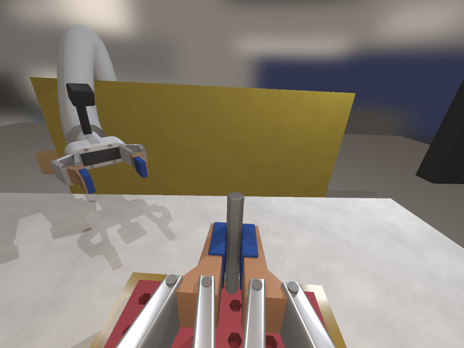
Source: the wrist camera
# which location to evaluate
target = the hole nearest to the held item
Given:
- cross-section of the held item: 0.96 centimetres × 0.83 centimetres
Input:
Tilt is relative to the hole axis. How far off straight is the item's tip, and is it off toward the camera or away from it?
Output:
2°, toward the camera

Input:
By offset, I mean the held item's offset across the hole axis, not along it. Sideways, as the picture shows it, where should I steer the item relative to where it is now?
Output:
Further right

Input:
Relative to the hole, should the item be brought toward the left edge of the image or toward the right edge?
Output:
It should be brought toward the right edge.
